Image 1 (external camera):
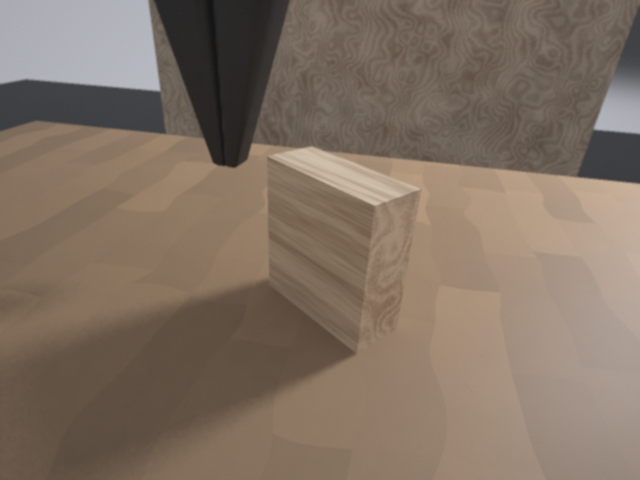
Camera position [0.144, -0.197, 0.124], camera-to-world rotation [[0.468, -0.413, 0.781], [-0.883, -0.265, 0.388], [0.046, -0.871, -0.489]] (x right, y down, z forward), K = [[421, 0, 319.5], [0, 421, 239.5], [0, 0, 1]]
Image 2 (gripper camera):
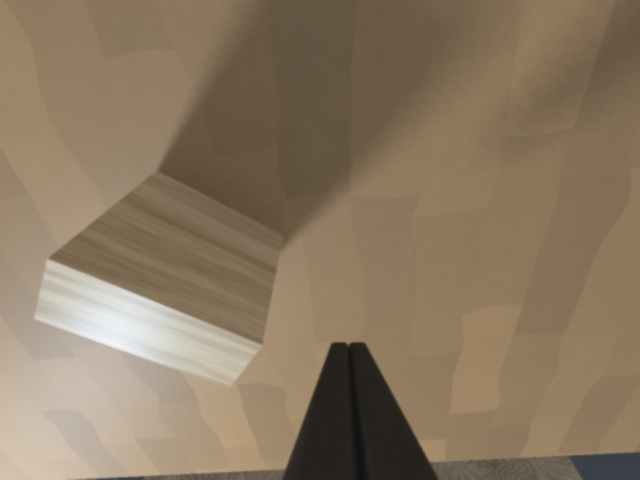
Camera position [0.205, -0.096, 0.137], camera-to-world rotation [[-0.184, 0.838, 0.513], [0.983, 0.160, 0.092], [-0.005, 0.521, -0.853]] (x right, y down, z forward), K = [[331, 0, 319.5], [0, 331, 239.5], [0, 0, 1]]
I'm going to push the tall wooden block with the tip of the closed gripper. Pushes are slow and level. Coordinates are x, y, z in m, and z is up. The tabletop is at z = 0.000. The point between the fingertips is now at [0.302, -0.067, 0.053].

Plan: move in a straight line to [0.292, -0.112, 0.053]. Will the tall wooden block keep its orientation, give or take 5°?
Yes.
